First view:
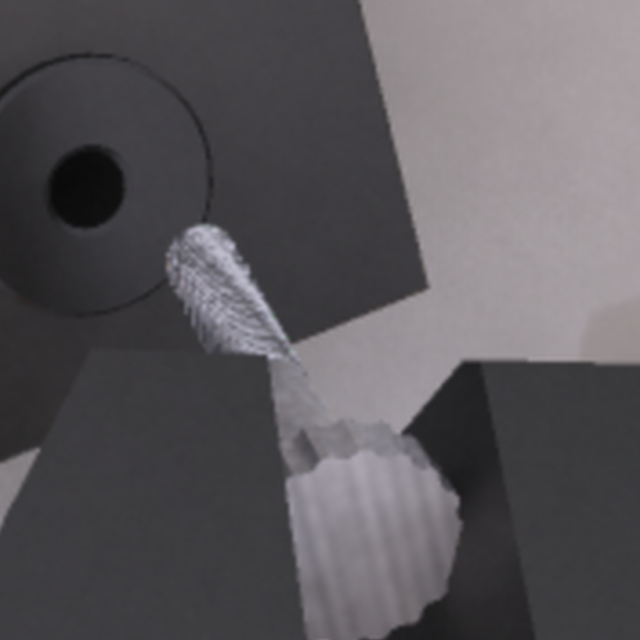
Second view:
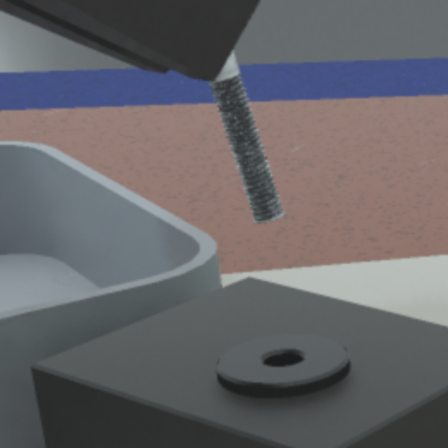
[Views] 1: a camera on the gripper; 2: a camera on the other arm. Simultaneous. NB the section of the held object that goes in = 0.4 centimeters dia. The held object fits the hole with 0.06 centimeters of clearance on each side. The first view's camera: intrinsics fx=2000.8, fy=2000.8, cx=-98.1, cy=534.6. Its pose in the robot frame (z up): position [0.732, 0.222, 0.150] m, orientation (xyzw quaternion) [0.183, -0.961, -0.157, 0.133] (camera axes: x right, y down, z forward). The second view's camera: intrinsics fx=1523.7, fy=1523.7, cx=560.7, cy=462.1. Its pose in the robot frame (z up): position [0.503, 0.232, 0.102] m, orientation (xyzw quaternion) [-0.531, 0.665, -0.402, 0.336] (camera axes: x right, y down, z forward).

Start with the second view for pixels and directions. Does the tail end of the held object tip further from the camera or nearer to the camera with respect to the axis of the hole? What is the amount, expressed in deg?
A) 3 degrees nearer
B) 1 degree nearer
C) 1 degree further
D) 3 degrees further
D
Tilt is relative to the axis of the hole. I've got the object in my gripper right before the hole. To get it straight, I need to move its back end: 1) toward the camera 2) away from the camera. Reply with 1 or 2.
1
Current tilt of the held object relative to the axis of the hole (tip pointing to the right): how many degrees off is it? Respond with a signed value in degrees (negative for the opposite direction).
11
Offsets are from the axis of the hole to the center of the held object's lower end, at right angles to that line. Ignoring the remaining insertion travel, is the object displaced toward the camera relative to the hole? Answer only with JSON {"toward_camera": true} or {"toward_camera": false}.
{"toward_camera": true}
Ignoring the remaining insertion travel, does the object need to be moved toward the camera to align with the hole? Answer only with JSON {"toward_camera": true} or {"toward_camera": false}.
{"toward_camera": false}
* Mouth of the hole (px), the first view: (89, 191)
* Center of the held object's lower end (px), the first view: (199, 257)
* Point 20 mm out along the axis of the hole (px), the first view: (192, 261)
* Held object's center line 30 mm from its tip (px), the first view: (338, 522)
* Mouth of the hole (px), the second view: (282, 357)
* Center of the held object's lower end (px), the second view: (269, 218)
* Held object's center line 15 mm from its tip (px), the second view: (230, 98)
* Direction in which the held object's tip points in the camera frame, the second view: [0.22, 0.87, 0.43]
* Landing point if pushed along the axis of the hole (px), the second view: (285, 359)
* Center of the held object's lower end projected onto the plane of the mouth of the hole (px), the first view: (102, 192)
